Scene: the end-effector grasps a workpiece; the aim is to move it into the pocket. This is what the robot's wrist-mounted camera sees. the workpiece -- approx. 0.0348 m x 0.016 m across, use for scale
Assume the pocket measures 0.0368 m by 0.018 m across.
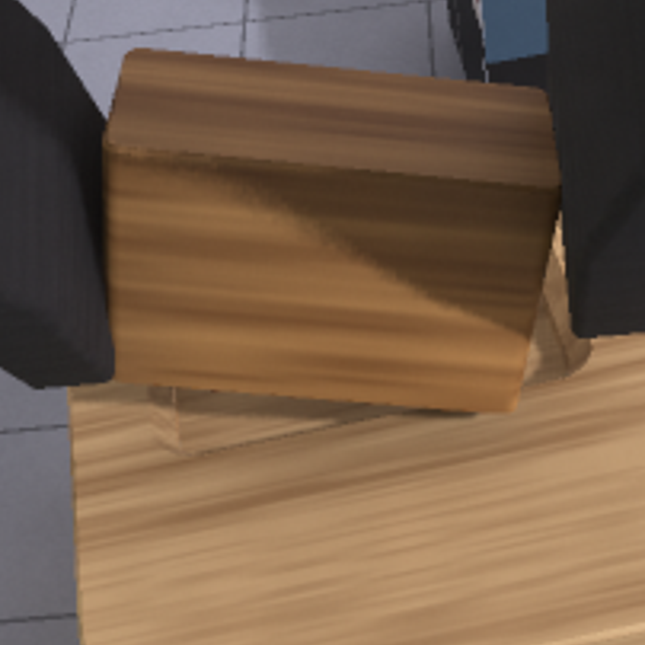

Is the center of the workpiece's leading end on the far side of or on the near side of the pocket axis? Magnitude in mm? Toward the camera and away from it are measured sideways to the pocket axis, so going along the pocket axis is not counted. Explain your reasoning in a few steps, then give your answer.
Lower end at (316, 343), pocket at (360, 337)
Gap along the axis ≈ 6.1 mm
Pushed straight in, it lands at (326, 392)
Its miss has a component of 48.5 px to the near side
Scale that way ≈ 7.34 px/mm
Offset = 48.5 / 7.34 = 6.6 mm
Final answer: near side, 6.6 mm
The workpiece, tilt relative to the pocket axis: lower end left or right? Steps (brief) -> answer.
Lower end at (316, 343)
20 mm back along its center line: (335, 142)
If it were straight, that would be at (277, 154)
The difference has a component of 60.1 px right
At about 12.73 px/mm, that's 60.1 / 12.73 = 4.7 mm
Its top leans asin(4.7 / 20) = 14° that way, so its lower end points left
Final answer: left
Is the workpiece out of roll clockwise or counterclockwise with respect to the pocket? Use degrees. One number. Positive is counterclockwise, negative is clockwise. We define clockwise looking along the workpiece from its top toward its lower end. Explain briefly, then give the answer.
Across its lower end, its midline runs from (116, 326) to (511, 360)
Matched to the pocket, that would run from (114, 347) to (506, 339)
So it's rolled about 10° clockwise
Final answer: -10
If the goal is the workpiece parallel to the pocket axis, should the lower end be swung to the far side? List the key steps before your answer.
If it were straight, the workpiece would be seen about 49° from end-on
It's seen about 52° from end-on
Its top leans 52 - 49 = 3° to the far side, so its lower end points to the near side
Final answer: yes
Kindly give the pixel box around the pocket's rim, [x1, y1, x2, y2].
[160, 239, 575, 444]
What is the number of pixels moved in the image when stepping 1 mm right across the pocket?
10.7
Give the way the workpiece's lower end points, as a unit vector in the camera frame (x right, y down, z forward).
[-0.12, 0.73, 0.68]
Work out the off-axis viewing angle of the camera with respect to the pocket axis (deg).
48°
